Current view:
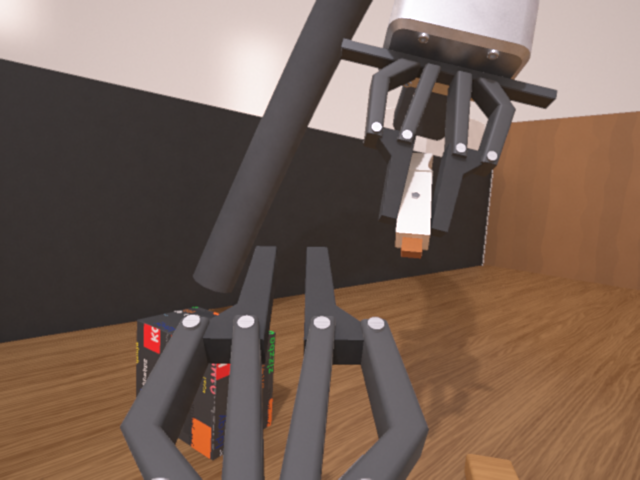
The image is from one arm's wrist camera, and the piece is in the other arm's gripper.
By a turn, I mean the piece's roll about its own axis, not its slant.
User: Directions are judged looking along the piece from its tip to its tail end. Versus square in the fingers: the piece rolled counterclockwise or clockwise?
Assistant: Counterclockwise
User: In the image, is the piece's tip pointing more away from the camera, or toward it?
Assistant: Toward
